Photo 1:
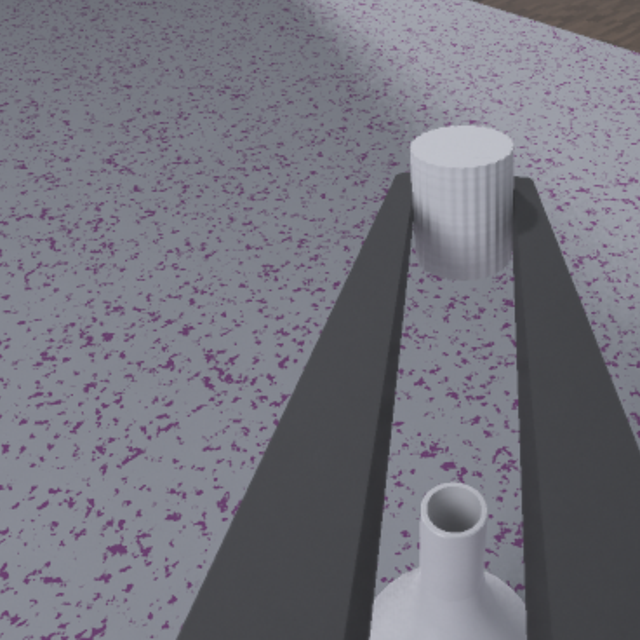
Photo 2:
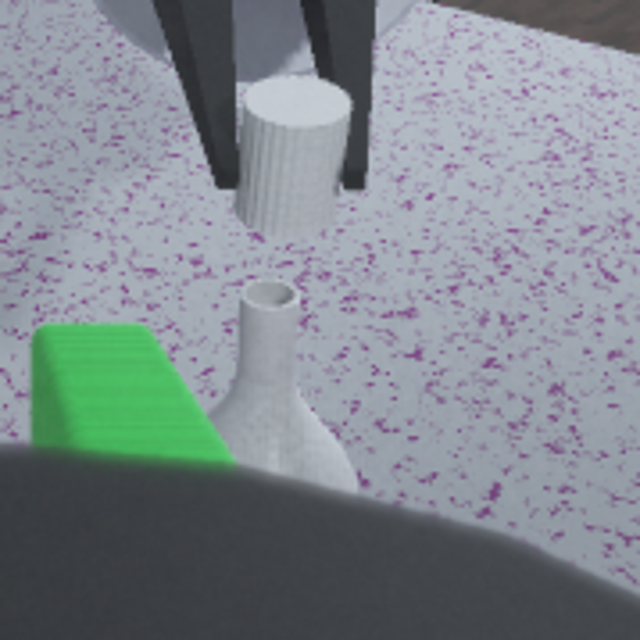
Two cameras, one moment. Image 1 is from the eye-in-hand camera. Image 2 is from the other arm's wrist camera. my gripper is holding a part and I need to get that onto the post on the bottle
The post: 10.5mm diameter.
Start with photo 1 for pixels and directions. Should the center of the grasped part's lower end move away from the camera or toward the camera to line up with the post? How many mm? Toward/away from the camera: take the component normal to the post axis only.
toward, 25.2 mm
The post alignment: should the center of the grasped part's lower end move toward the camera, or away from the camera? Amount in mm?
toward, 25.2 mm
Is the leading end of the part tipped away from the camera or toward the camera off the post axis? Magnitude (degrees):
toward, 4.3°
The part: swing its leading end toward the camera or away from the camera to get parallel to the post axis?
away
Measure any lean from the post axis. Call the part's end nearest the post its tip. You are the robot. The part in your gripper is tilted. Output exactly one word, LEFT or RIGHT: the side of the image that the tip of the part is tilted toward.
RIGHT
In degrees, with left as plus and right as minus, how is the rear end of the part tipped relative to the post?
+2.6°
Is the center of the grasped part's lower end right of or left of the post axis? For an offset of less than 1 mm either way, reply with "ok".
ok
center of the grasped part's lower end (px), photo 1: (463, 254)
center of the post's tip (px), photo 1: (454, 509)
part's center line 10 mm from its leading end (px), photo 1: (462, 198)
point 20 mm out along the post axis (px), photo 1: (457, 417)
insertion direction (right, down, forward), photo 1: [-0.01, 0.83, 0.55]
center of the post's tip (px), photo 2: (269, 293)
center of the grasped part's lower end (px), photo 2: (284, 210)
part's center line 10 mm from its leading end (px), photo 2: (290, 153)
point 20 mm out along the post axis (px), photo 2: (274, 193)
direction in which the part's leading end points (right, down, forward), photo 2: [0.03, 0.81, 0.59]
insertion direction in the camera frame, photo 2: [0.07, 0.85, 0.52]
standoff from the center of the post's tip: 30.4 mm
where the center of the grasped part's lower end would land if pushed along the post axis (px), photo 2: (275, 374)
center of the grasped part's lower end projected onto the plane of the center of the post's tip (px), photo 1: (458, 391)
